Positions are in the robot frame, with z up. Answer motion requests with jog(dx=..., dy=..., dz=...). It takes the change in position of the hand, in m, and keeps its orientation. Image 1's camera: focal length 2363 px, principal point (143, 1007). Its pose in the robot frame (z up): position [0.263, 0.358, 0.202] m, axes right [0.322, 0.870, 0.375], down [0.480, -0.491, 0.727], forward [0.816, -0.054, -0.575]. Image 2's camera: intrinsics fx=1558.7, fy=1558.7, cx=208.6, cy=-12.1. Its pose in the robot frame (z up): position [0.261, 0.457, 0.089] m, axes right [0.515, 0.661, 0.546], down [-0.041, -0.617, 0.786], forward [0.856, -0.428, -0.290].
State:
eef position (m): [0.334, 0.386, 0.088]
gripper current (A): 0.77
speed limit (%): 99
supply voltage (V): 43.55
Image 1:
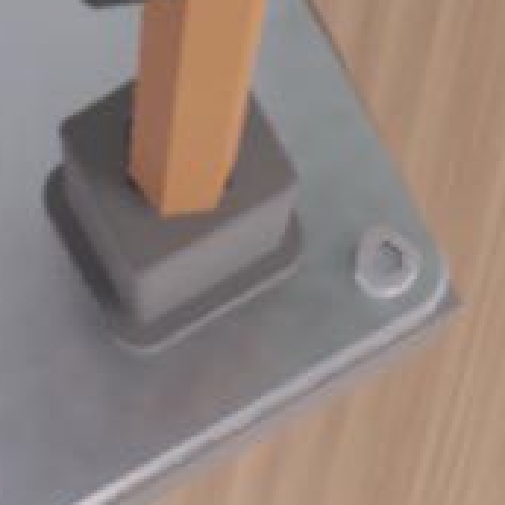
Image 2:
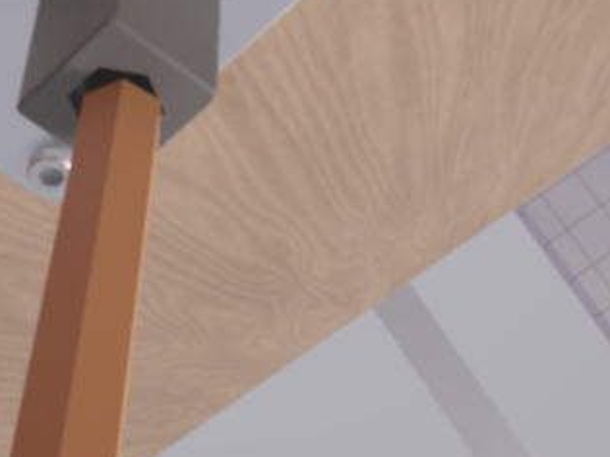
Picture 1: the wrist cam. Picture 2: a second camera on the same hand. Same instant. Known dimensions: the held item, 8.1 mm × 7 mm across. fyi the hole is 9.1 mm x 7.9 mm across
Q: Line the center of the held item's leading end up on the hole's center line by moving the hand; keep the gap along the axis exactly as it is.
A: jog(dx=-0.001, dy=0.000, dz=-0.001)
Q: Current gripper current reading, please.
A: 0.77 A
